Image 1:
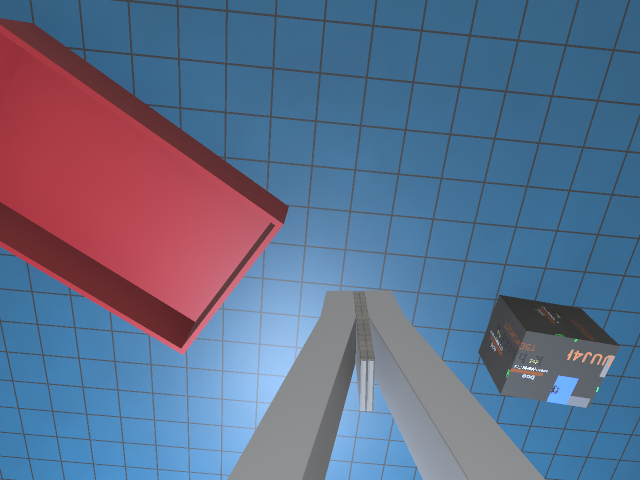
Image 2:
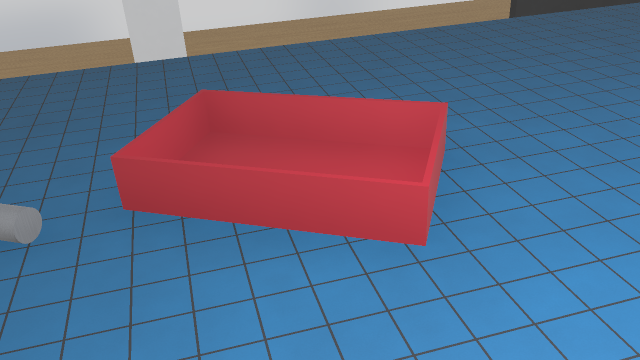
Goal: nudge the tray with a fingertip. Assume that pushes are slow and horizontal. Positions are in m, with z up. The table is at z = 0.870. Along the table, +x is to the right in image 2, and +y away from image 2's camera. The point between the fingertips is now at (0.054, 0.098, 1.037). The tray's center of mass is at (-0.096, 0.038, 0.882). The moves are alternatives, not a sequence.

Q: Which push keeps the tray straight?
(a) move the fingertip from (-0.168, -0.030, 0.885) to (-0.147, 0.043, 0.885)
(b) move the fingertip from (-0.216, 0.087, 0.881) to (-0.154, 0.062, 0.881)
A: (b)

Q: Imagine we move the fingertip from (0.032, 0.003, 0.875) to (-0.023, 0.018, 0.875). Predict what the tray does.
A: It slides along with almost no turn.

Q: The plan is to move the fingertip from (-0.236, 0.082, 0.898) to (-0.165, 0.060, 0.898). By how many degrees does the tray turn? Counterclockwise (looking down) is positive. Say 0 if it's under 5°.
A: 0

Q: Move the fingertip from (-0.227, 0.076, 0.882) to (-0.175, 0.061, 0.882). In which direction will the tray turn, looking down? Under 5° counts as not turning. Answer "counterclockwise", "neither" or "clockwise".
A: neither

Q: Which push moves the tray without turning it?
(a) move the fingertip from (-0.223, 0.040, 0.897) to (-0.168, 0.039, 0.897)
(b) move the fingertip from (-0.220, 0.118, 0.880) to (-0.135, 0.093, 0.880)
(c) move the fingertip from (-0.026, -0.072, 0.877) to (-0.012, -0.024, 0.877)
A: (a)
